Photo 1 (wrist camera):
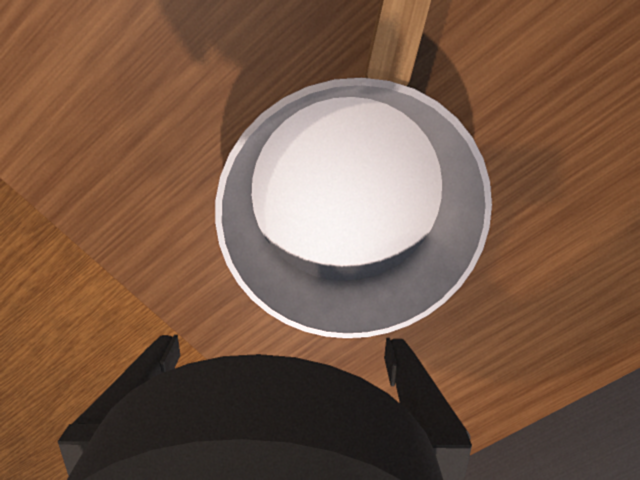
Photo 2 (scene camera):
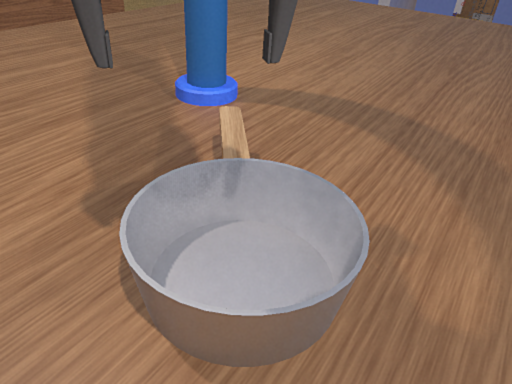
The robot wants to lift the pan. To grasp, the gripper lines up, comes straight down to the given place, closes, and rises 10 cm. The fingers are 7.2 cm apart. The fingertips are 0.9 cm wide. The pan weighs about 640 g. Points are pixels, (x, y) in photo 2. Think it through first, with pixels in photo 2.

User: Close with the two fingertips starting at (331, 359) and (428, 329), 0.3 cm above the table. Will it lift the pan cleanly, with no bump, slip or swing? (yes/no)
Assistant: Way in: a finger hits the pan at (330, 294).
Answer: no
